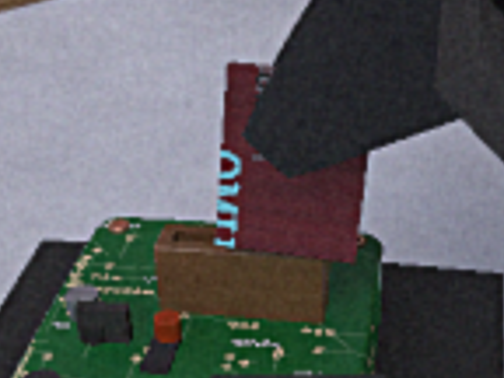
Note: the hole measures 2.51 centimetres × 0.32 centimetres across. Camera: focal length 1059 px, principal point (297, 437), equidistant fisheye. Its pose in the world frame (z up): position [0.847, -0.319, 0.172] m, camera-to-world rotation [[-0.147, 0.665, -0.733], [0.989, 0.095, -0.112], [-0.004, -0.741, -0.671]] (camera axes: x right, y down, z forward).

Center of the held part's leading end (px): (285, 251)
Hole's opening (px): (242, 240)
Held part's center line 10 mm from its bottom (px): (290, 197)
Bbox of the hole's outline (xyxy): [171, 231, 313, 249]
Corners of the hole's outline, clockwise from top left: (175, 231), (313, 240), (310, 249), (171, 240)
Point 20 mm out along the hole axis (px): (238, 139)
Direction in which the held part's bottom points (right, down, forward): [-0.09, 0.82, 0.56]
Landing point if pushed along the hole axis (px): (285, 263)
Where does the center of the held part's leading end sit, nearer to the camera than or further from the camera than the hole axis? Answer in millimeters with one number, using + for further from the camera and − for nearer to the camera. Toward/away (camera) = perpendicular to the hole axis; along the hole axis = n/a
-8.3
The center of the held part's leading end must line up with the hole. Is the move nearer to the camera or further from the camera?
Further
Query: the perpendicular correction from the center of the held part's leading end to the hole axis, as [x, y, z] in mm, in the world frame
[-6.7, -8.9, 0.0]
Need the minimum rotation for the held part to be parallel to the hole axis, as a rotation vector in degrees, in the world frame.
[4, 8, 0]
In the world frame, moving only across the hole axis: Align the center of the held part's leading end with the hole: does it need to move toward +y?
No
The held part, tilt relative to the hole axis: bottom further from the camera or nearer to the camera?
Nearer
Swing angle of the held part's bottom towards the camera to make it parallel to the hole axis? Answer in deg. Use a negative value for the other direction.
-7
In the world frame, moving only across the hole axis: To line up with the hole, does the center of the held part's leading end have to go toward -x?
Yes
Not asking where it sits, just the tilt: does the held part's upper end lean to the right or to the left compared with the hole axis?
Right
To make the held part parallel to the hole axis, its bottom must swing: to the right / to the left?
Right
